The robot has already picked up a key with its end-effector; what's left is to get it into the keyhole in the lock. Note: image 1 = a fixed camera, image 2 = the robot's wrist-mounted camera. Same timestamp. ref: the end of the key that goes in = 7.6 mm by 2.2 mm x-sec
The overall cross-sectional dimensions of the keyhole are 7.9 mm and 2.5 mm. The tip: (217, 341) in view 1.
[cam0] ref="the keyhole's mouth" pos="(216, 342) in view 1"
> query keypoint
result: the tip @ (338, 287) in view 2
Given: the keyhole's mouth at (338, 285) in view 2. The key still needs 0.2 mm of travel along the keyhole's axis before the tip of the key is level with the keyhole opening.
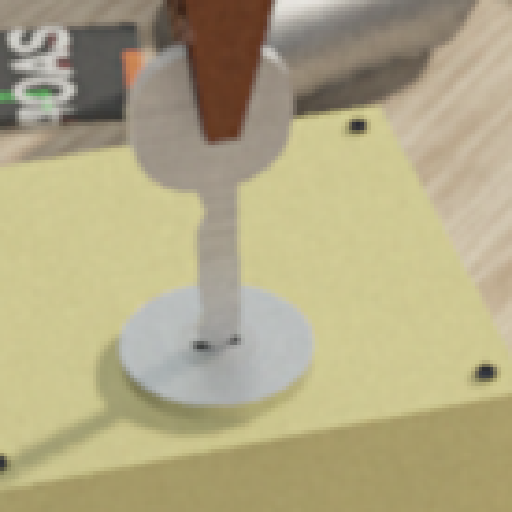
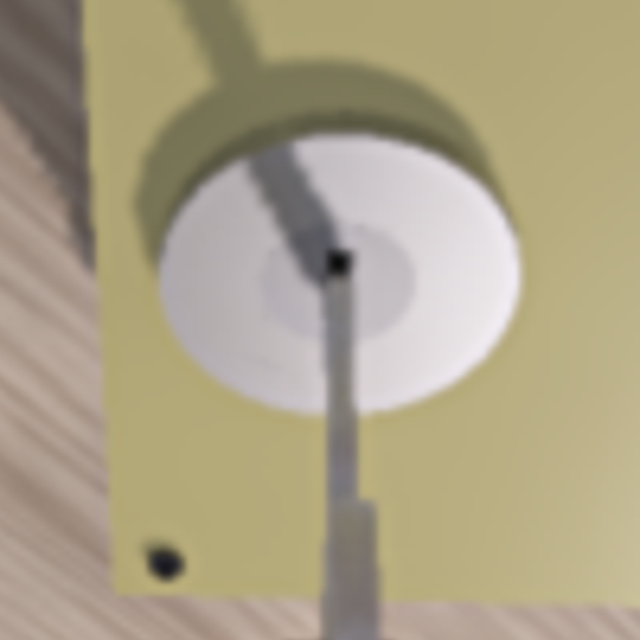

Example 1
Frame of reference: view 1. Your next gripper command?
It's lined up and straight, so push it straight in.
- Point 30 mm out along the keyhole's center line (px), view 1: (212, 188)
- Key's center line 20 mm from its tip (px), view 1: (214, 240)
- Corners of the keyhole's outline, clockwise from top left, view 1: (191, 342), (238, 333), (242, 343), (194, 351)
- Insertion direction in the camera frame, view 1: [-0.02, 0.73, 0.69]
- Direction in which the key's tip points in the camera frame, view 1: [-0.02, 0.73, 0.68]
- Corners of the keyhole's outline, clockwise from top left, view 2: (326, 248), (355, 249), (350, 320), (322, 319)
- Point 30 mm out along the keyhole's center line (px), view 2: (342, 544)
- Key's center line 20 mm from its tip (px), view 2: (342, 454)
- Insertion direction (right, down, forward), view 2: [0.01, -0.81, 0.59]
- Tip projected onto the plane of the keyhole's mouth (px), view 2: (338, 286)
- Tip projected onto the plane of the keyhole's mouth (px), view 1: (217, 342)

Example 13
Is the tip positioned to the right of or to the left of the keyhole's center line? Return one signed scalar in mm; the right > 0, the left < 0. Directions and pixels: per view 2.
0.0

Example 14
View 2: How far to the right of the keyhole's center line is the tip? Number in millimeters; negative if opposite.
0.0
